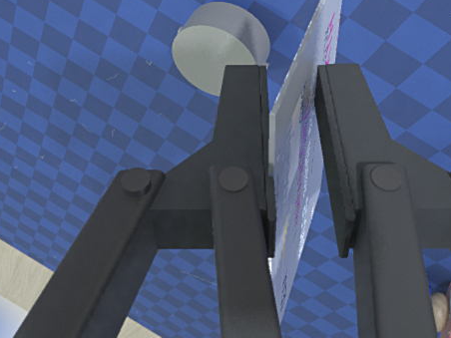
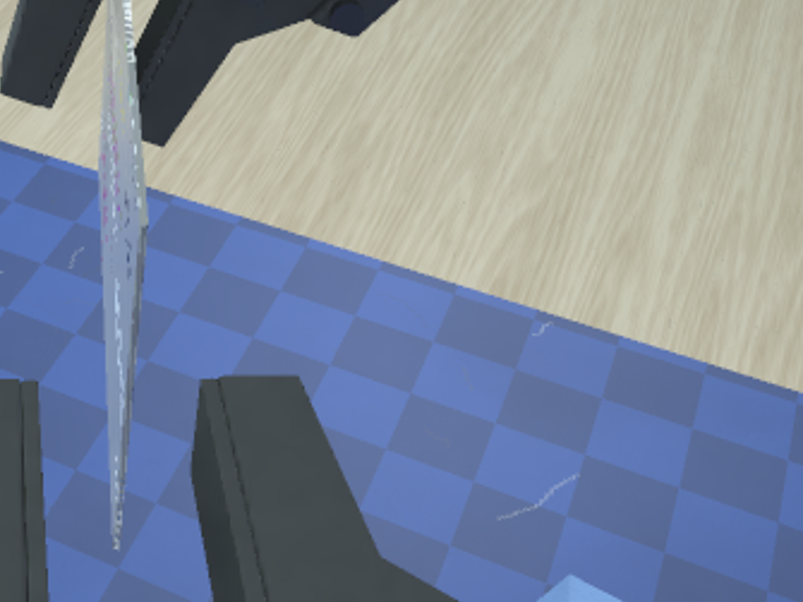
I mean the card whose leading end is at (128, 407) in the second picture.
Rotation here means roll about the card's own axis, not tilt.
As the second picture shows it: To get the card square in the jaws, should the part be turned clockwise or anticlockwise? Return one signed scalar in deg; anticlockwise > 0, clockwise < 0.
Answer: -20
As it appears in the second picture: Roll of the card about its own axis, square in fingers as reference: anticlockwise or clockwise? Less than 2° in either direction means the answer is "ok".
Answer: anticlockwise
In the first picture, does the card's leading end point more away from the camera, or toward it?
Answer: away
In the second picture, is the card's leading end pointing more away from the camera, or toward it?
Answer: toward
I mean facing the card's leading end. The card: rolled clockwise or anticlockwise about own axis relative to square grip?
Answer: anticlockwise
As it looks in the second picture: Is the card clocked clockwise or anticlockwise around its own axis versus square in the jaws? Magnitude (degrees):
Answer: anticlockwise, 20°
